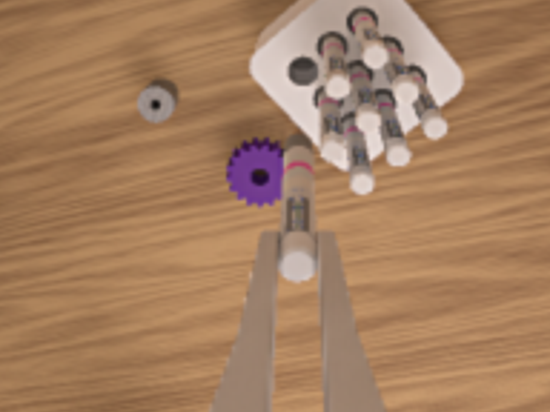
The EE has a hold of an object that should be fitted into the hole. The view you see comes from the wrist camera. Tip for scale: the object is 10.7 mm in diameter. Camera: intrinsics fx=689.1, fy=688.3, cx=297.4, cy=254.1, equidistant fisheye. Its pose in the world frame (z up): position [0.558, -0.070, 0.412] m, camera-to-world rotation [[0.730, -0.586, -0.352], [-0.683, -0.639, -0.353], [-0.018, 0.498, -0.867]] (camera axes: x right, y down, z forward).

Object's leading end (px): [298, 128]
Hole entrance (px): [303, 71]
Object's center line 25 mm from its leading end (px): [298, 150]
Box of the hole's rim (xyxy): [287, 56, 318, 86]
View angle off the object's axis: 19 degrees
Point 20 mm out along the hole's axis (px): [302, 81]
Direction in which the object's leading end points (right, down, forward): [0.00, -0.50, 0.87]
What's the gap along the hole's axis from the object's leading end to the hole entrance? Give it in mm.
Unclear from nearly end-on: about 59 to 97 mm. A side view would settle it.
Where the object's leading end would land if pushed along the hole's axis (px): [301, 74]
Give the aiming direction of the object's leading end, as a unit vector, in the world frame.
[-0.01, 0.01, -1.00]
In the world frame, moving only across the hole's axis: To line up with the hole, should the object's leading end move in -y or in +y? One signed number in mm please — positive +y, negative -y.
0.5
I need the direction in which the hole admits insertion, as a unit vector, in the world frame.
[0.00, 0.00, -1.00]
